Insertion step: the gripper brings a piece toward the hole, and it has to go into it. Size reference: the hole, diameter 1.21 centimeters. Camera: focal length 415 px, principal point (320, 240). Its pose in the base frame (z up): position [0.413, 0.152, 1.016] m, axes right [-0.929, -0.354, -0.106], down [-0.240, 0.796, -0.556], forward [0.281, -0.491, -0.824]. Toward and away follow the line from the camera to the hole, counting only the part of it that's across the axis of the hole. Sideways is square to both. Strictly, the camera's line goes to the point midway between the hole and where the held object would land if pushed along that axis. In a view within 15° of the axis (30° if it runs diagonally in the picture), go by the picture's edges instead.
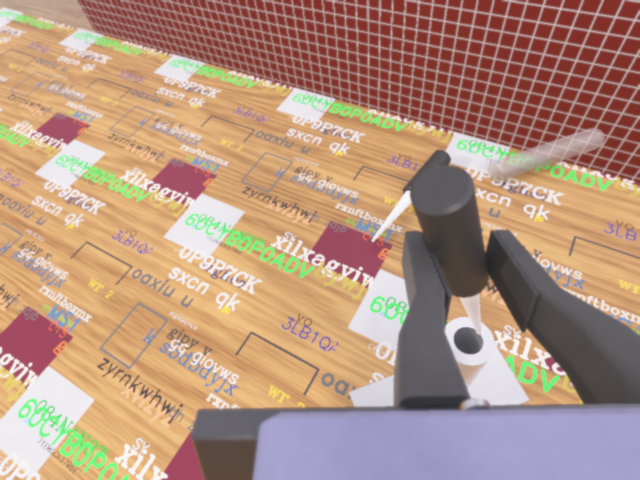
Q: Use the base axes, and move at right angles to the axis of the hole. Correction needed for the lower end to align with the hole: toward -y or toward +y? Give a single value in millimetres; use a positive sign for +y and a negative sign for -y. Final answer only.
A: 3.8

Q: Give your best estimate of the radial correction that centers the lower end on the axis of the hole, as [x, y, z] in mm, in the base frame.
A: [3.2, 3.8, 0.0]

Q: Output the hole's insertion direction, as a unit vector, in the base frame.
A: [0.00, 0.00, -1.00]

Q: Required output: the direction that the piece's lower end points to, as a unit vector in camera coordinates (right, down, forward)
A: [0.39, 0.53, 0.76]

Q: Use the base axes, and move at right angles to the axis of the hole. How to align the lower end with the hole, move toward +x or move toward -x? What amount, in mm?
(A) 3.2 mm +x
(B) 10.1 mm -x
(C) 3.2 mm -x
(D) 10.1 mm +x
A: A

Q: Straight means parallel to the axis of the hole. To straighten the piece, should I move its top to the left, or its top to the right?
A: Top to the right

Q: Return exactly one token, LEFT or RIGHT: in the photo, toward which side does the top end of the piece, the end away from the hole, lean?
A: LEFT

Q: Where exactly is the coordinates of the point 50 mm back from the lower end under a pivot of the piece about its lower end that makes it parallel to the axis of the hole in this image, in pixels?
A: (512, 273)

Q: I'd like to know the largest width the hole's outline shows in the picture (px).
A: 31 px

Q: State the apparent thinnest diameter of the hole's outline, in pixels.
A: 26 px

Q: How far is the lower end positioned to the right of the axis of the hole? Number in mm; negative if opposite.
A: 2.1

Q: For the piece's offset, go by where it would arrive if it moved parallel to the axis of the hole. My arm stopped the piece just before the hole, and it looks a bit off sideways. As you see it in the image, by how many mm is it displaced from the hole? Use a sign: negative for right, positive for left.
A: -2.1 mm

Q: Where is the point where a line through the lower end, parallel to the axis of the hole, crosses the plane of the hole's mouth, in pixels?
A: (477, 334)

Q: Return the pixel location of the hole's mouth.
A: (468, 340)

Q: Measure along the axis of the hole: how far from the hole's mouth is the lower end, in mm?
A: 2.2 mm

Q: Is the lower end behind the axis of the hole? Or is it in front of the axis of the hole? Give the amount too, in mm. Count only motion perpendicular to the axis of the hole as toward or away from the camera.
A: behind, 4.6 mm

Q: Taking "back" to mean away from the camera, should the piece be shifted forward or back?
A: forward

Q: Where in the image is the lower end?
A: (478, 332)
